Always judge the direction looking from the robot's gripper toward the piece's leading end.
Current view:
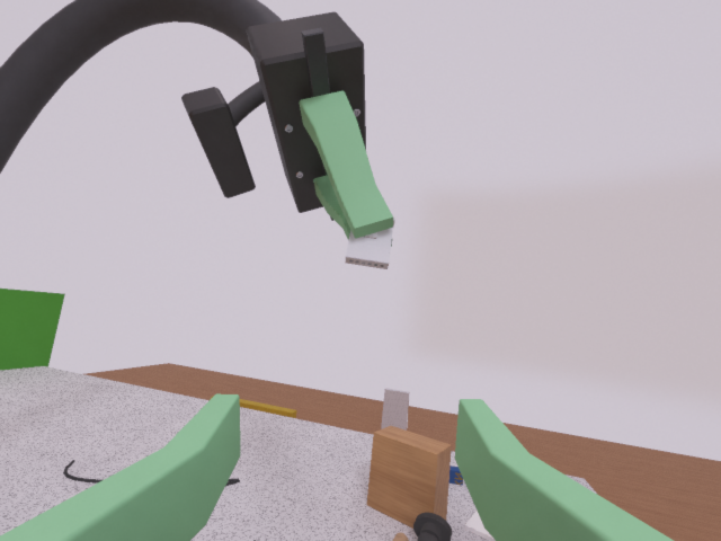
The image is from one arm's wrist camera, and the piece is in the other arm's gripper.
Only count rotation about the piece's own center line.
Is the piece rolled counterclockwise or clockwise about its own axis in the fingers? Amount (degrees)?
Counterclockwise, 6°
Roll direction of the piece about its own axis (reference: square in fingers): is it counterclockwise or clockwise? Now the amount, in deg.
Counterclockwise, 6°
